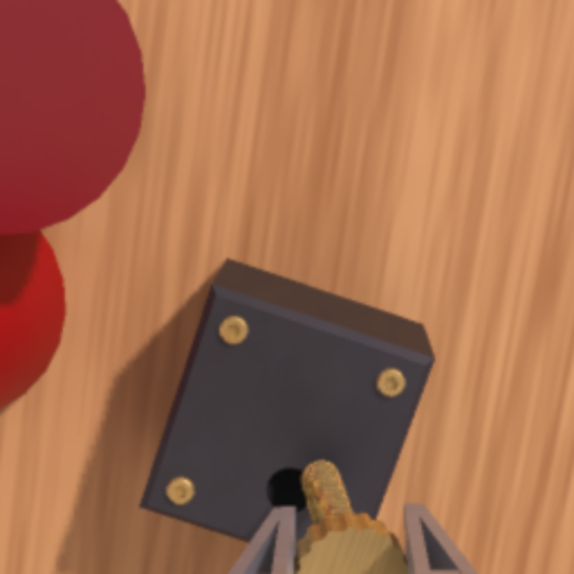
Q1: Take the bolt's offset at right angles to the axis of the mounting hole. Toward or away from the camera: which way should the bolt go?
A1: Away from the camera

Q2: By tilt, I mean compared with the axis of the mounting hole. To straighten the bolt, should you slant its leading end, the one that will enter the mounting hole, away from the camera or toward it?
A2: toward

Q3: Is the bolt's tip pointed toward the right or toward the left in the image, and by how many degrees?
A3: Toward the left, 6°

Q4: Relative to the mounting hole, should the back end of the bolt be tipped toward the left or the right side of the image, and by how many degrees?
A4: Toward the left side, 6 degrees

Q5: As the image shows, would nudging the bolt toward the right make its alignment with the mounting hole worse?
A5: Yes

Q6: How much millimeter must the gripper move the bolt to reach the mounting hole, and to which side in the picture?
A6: 4.6 mm to the left

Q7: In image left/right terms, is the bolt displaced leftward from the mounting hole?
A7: No
